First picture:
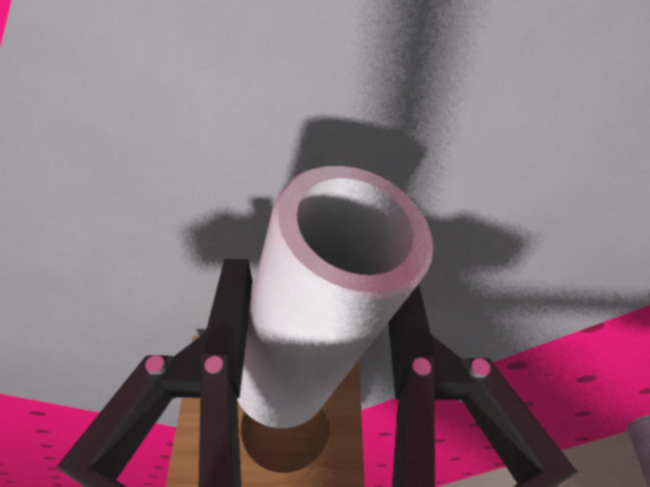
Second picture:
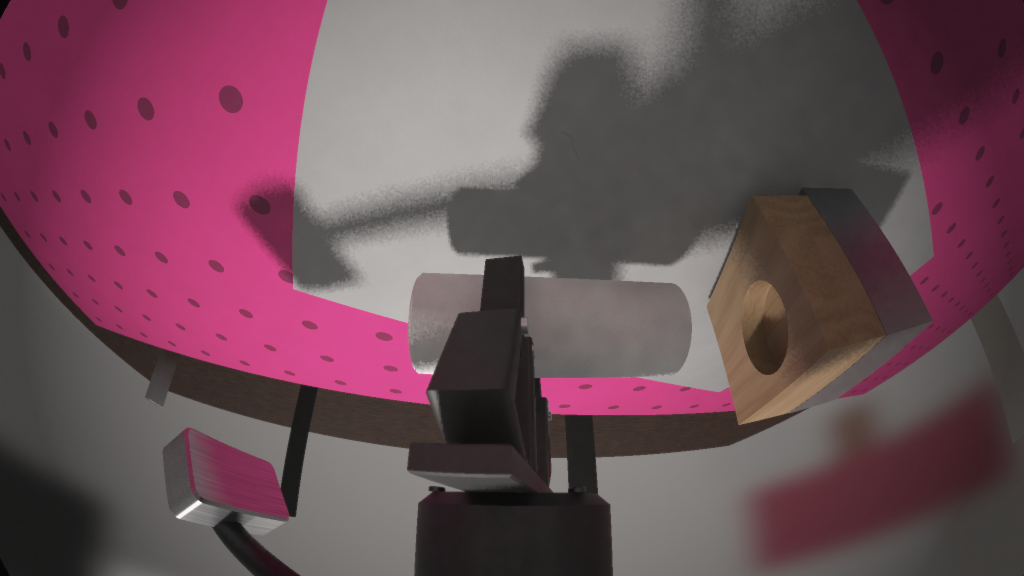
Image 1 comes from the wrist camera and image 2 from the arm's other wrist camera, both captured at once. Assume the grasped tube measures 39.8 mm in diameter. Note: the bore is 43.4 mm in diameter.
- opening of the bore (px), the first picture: [285, 424]
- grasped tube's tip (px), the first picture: [281, 378]
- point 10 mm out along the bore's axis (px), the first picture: [284, 418]
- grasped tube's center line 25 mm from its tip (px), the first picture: [292, 354]
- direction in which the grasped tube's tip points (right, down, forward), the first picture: [-0.23, 0.57, 0.79]
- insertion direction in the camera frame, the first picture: [-0.01, 0.59, 0.81]
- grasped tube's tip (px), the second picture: [668, 329]
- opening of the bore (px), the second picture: [762, 328]
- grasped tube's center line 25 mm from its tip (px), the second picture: [614, 329]
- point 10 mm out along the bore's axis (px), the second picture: [744, 330]
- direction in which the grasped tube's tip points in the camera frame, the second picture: [1.00, 0.04, 0.06]
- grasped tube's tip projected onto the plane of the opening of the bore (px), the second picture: [759, 317]
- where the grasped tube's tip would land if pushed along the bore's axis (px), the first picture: [287, 413]
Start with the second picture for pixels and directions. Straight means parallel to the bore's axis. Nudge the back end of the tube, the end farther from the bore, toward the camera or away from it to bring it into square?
Away from it
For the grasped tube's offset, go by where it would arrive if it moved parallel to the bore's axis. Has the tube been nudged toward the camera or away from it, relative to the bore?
Away from it
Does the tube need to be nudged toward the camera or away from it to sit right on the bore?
Toward it
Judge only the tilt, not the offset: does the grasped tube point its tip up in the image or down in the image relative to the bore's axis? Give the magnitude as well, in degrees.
6 deg down
